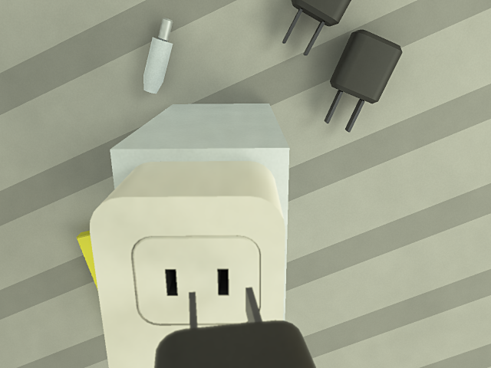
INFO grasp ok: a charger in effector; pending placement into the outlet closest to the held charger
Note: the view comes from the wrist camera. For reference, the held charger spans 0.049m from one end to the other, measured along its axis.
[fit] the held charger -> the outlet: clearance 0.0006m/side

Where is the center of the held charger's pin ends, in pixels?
(220,300)

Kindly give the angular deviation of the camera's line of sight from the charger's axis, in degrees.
34°

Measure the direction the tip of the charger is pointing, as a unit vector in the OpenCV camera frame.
[-0.15, -0.31, 0.94]

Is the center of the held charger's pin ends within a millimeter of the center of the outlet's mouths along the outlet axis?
no

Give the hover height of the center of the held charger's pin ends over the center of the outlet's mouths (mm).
7.9 mm

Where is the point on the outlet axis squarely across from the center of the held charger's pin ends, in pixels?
(193,301)

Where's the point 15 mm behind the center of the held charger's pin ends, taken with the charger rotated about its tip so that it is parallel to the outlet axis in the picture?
(216,346)

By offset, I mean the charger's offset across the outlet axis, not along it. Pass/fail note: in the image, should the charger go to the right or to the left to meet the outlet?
To the left

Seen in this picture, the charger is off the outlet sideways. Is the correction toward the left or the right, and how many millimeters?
Toward the left, 6.1 mm

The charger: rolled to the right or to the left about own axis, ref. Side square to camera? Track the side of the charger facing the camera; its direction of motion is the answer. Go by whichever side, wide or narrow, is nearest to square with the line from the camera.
right

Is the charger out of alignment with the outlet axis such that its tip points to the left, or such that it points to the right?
left

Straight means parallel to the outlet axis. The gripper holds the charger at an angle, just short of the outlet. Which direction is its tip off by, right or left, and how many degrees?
Left, 8 degrees

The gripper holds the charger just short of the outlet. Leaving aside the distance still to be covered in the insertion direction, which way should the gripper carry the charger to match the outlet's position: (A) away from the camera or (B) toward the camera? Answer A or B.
A

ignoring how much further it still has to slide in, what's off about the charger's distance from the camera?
it's too close

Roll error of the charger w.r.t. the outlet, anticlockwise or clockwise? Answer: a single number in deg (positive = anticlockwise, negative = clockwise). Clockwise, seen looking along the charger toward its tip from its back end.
0

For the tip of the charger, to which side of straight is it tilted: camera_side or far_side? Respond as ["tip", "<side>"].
["tip", "far_side"]

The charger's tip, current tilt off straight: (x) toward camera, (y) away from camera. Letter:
y

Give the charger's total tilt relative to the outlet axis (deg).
9°
